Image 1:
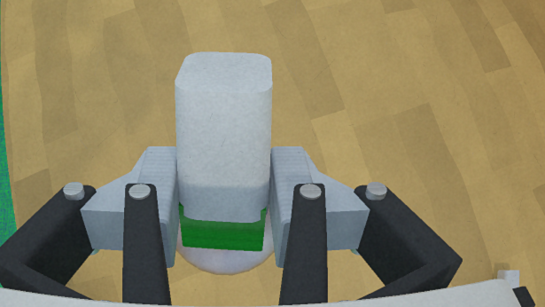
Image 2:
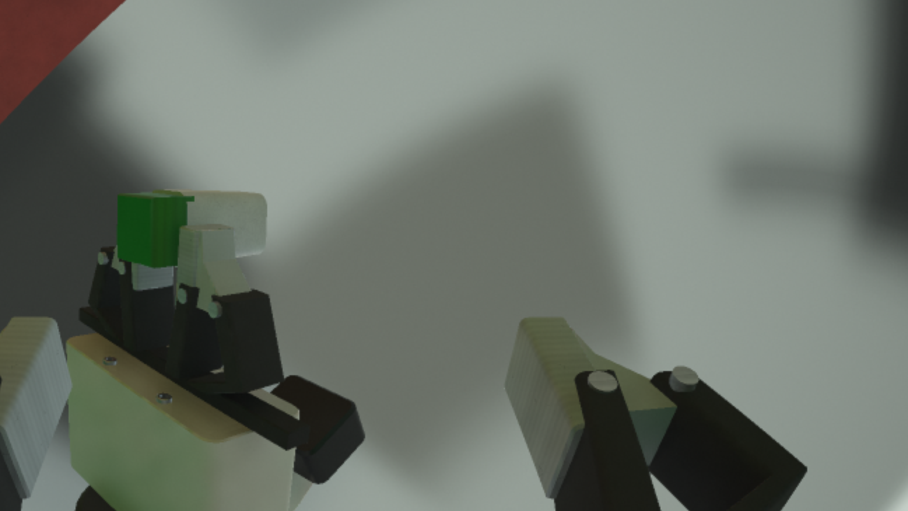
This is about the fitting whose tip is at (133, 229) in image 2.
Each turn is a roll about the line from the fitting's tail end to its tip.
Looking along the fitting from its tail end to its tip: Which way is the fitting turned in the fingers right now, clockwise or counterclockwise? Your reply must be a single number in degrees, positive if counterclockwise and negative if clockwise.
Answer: -5
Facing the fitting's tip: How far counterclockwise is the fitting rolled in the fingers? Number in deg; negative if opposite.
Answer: 5
